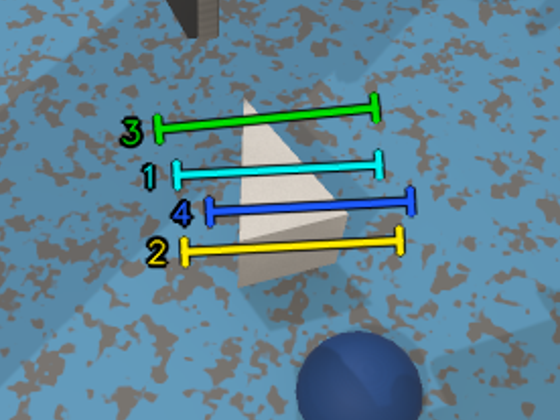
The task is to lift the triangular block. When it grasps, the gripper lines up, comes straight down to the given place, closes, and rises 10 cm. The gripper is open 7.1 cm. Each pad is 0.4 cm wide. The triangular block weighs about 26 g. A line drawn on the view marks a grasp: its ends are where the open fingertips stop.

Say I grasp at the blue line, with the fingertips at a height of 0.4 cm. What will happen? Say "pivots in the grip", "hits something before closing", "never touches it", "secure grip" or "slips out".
secure grip
